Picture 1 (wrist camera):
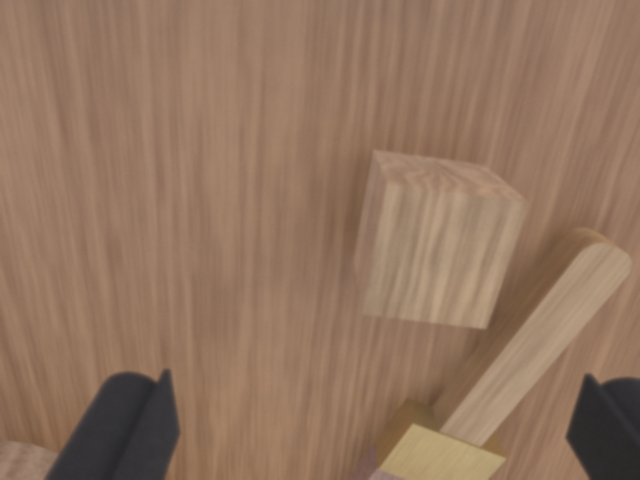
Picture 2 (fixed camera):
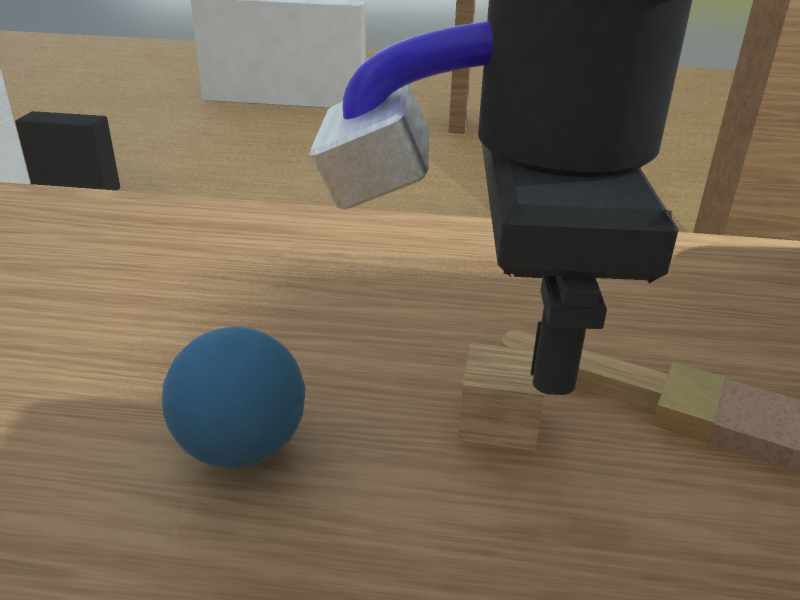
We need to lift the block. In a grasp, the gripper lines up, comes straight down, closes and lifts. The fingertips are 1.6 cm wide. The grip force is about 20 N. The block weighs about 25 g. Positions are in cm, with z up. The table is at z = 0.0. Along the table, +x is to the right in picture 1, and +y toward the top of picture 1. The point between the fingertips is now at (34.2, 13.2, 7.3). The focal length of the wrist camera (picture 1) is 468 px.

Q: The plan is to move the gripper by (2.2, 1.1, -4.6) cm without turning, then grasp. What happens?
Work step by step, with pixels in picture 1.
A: Open fingertips: (303, 241) and (580, 244)
Their height above the table: 2.7 cm
Way in: clear.
The fingers overlap it by 0.7 cm from their tips.
Width at the pads: 3.5 cm
Once gripped, the pads press on it about 5° from head-on.
Weight: about 25 g
Center of mass: (427, 234), 0.2 cm horizontally from the middle of where it's gripped
The pads can hold that.
Answer: It's held firmly, and lifts cleanly.

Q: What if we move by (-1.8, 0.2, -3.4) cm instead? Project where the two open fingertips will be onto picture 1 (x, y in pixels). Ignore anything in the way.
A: (141, 293) and (434, 296)

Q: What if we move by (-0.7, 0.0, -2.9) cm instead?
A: (184, 312) and (487, 315)
